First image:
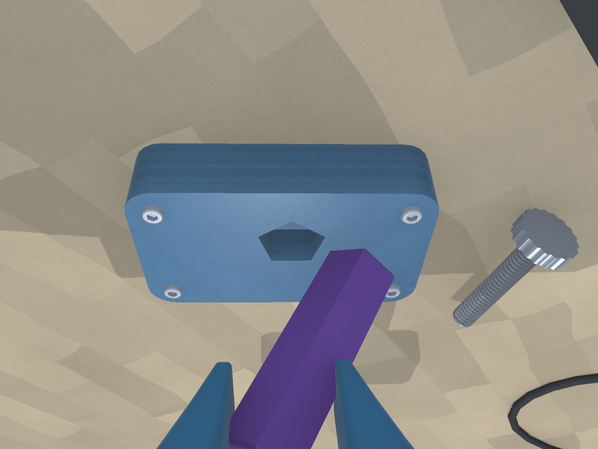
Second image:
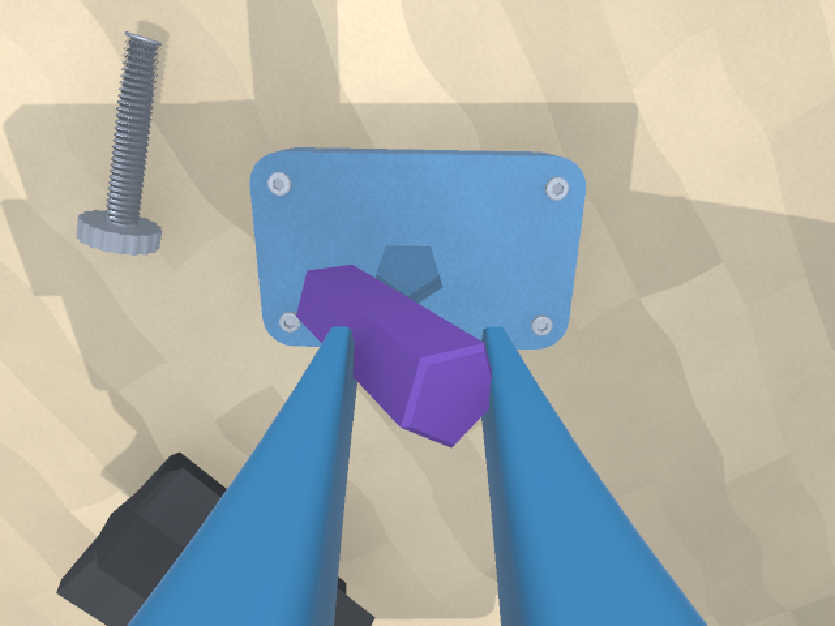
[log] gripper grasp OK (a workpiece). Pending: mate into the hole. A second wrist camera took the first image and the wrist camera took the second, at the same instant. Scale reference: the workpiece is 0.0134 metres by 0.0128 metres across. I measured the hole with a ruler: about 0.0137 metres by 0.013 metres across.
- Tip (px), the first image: (362, 267)
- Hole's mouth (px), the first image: (291, 243)
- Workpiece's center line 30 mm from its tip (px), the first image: (291, 400)
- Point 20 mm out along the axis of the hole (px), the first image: (292, 329)
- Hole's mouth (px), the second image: (407, 275)
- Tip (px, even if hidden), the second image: (330, 297)
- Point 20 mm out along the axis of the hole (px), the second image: (406, 312)
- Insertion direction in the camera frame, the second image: [-0.01, -0.35, 0.93]
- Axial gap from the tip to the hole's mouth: 7.5 mm
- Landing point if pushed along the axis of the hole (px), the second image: (336, 284)
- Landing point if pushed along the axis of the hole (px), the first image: (359, 237)
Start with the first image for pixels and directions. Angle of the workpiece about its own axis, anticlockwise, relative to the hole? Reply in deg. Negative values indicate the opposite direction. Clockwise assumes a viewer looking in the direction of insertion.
1.0
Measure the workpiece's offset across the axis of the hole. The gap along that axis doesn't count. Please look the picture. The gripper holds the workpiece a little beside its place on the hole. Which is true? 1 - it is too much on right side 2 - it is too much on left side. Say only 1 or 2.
1
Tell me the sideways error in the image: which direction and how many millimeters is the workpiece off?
Right, 13.9 mm
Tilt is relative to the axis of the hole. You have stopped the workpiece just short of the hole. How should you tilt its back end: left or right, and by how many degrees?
Right, 28.1°
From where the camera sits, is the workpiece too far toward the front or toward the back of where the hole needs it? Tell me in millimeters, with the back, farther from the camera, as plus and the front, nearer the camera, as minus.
-0.7 mm
